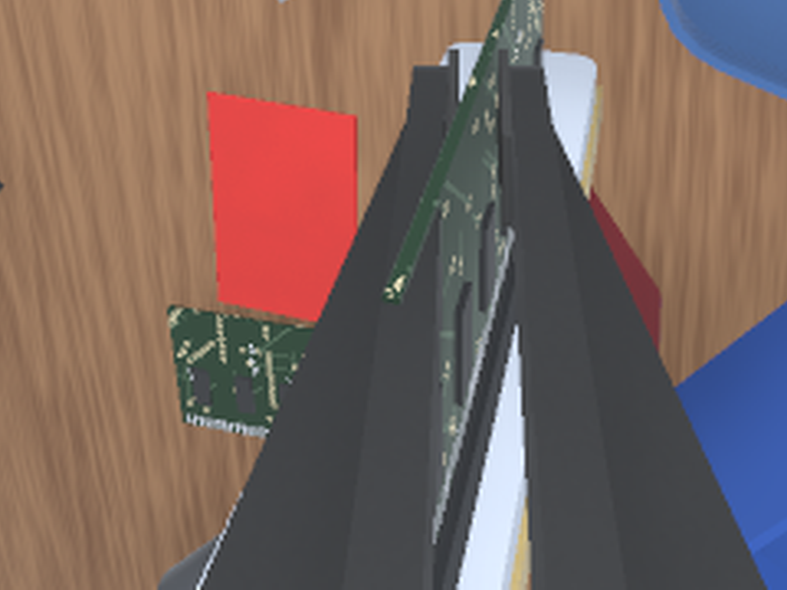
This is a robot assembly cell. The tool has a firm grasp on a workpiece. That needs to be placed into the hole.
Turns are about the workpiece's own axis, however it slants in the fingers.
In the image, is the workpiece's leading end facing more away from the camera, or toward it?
away
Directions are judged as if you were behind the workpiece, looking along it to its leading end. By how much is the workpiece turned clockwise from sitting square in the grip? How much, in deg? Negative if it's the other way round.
12
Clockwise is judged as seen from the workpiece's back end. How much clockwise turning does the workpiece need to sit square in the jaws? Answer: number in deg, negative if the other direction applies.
-12
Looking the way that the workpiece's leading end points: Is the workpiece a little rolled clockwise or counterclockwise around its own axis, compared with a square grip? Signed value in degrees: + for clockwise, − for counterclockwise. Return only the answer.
12
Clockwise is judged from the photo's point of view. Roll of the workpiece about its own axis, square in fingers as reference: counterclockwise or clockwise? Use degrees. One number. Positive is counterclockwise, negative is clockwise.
-12
